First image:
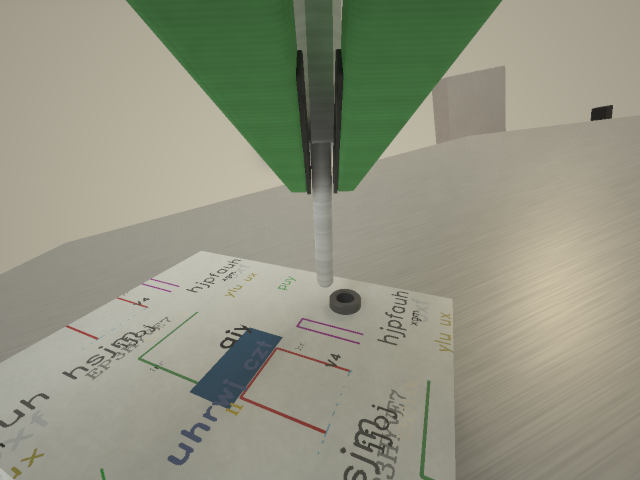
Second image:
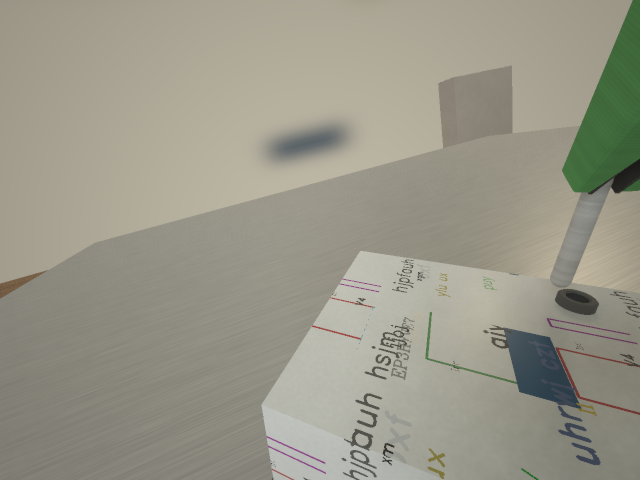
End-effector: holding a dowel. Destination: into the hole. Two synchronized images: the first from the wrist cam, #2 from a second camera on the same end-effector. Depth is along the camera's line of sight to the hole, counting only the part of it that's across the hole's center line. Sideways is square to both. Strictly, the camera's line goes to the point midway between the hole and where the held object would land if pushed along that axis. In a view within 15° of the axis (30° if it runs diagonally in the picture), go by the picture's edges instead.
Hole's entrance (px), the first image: [345, 296]
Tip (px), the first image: [325, 286]
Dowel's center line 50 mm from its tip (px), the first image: [316, 39]
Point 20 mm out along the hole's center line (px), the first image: [346, 219]
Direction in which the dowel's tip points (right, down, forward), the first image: [0.04, 0.90, 0.43]
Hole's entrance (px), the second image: [578, 296]
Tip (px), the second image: [558, 286]
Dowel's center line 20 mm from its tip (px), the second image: [588, 208]
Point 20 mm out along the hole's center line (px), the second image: [609, 219]
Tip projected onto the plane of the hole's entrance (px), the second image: [554, 294]
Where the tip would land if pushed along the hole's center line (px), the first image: [325, 294]

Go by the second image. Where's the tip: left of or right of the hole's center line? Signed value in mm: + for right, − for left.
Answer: -4

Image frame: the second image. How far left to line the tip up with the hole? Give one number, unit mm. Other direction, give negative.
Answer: -4

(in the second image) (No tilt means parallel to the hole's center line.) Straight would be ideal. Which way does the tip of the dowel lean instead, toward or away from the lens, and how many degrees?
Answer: Away from the lens, 2°
